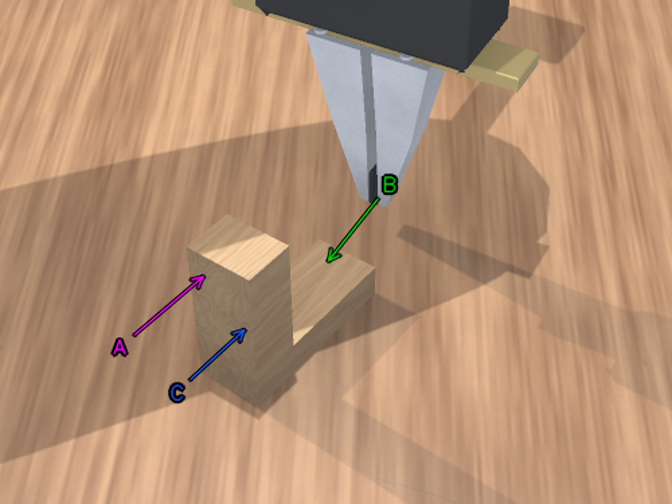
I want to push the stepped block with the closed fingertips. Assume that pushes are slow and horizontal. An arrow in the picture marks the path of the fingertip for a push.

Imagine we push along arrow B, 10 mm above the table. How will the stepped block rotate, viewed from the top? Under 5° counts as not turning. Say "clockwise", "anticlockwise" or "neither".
neither
